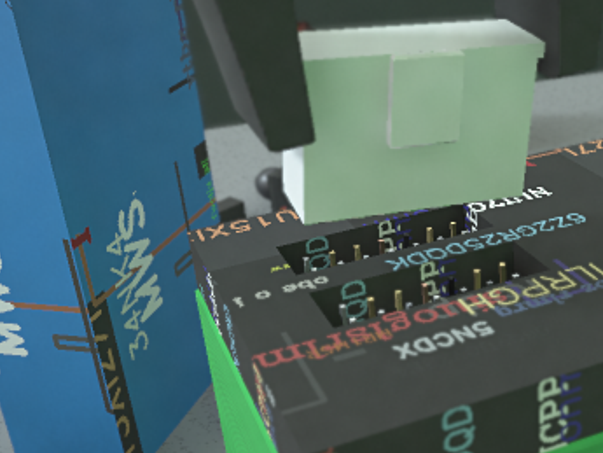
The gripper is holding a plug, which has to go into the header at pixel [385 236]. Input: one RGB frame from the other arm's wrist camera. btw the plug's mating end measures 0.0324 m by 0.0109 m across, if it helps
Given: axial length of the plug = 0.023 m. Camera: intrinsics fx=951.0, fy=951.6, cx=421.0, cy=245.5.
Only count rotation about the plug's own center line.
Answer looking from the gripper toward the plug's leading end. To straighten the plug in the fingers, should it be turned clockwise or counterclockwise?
Counterclockwise
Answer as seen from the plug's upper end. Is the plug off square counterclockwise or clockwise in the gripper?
Clockwise
